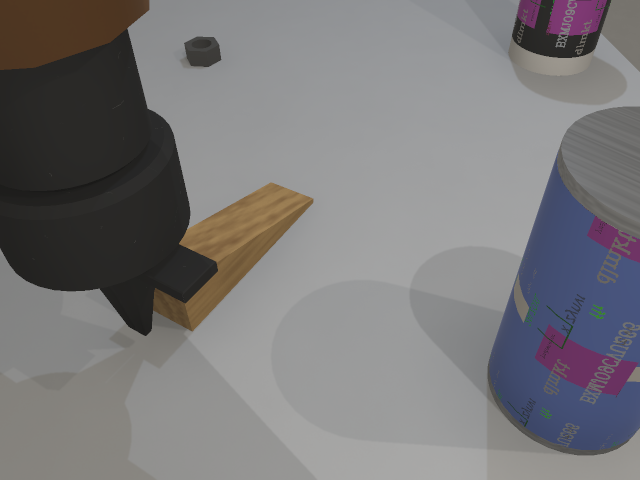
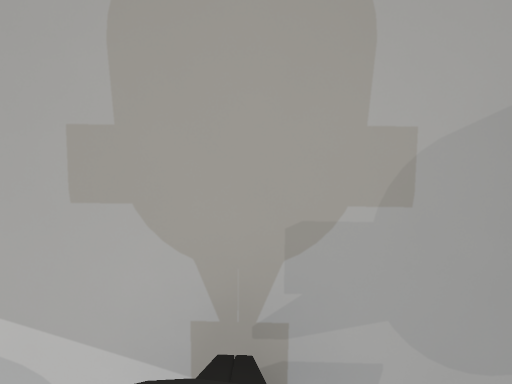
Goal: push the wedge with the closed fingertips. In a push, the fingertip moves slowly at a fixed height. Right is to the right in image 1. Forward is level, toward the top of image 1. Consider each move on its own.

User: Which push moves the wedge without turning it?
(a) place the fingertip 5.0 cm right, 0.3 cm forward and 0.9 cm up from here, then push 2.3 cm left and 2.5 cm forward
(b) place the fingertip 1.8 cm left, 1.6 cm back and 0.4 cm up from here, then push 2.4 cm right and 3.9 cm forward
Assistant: (b)

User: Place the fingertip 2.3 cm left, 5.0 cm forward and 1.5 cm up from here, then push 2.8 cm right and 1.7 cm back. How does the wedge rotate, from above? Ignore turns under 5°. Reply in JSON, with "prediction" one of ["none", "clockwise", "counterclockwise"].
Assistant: {"prediction": "counterclockwise"}

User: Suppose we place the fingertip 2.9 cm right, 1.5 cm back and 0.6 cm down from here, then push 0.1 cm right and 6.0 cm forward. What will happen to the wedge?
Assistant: It slides, and turns clockwise by about 10° (seen from above).

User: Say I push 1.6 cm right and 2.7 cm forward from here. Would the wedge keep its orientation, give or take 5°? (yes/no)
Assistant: yes

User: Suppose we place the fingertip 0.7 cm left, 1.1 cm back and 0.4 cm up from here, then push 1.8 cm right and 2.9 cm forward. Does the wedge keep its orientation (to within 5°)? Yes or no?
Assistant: Yes

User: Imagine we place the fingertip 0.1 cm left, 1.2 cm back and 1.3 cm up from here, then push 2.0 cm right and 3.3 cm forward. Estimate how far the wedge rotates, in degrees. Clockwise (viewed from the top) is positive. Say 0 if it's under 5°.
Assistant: 0

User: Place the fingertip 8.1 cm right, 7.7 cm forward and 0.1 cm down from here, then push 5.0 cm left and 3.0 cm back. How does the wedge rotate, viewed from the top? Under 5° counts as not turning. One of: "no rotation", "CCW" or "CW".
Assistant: CCW

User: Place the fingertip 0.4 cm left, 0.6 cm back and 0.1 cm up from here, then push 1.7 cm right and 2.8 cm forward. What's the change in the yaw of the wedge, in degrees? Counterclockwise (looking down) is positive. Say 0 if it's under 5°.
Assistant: 0

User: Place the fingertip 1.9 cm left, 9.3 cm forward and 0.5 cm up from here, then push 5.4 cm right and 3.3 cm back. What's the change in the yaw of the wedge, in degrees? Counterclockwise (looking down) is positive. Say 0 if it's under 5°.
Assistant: -22

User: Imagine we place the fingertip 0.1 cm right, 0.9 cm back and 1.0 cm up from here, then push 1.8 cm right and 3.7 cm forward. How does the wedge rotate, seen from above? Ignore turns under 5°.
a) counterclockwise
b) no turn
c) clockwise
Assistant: b

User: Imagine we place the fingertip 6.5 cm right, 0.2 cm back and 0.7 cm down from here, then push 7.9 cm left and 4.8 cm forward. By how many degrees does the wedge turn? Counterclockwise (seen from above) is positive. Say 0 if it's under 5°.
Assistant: -53

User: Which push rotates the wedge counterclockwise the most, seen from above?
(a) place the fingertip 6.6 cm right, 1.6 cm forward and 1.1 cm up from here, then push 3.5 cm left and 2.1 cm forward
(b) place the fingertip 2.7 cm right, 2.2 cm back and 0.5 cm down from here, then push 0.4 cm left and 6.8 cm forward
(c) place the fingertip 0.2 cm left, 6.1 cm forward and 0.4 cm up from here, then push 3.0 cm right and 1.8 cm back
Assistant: (c)
